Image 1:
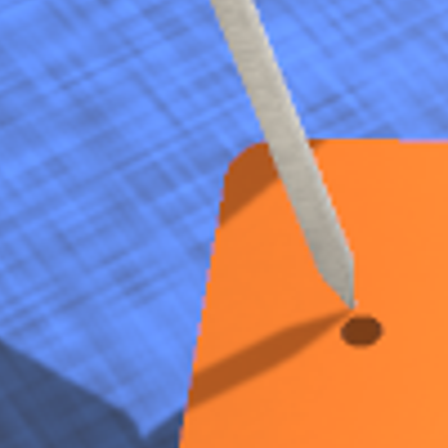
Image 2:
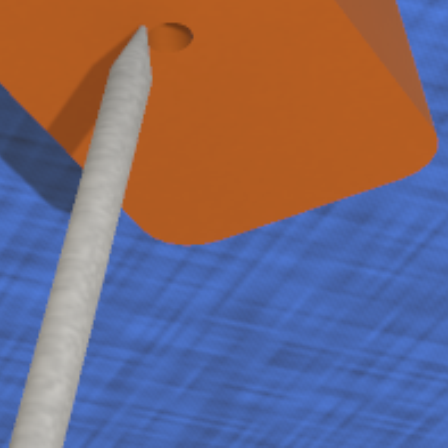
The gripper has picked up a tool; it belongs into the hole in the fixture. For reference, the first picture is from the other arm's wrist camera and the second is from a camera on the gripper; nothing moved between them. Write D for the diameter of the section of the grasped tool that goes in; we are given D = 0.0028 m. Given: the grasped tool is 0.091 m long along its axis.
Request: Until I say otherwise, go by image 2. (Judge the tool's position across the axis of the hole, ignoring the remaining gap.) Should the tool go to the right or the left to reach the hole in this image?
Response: The right
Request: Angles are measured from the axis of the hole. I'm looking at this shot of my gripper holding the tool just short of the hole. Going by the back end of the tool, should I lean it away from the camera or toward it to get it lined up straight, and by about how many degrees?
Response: Away from the camera, 4°
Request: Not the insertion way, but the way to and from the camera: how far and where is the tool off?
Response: 1.7 mm too close to the camera
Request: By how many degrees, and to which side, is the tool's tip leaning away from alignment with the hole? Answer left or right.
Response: 17 degrees, right
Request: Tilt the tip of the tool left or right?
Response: Left
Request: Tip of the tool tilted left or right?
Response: Right
